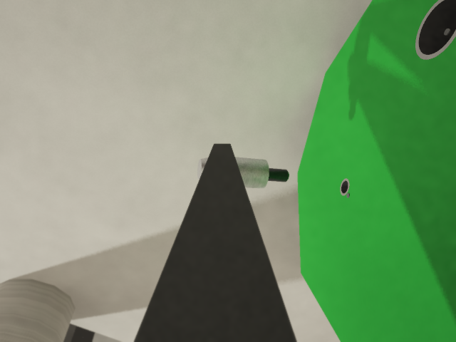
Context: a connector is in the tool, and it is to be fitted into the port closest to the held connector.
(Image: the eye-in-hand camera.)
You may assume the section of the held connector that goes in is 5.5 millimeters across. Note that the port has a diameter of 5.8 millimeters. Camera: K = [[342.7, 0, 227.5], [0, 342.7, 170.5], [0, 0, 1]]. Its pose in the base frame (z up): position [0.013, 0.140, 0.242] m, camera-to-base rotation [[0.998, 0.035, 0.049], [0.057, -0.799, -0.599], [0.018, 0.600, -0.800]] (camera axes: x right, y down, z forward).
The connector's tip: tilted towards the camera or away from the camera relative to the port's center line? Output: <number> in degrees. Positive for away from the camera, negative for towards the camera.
7

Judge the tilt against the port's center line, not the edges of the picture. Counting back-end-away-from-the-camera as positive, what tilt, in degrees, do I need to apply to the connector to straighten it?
7 degrees

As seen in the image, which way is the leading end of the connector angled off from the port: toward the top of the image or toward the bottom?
top

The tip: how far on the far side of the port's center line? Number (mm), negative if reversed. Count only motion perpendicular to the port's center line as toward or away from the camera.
0.1

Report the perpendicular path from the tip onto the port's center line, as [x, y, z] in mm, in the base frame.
[0.0, 0.0, 0.1]

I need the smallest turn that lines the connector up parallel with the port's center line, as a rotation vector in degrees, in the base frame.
[-2, -9, -1]

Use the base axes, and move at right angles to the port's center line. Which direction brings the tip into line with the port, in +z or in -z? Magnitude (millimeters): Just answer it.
0.1 mm +z
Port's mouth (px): (344, 187)
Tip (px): (287, 175)
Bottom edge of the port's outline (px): (343, 193)
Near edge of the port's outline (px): (348, 187)
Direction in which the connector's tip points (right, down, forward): [0.96, 0.07, 0.28]
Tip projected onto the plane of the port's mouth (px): (344, 186)
